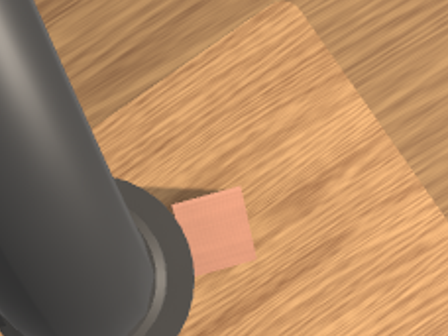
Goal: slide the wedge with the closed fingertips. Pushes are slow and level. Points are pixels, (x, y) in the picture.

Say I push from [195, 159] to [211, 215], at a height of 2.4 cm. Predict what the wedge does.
It slides along with almost no turn.
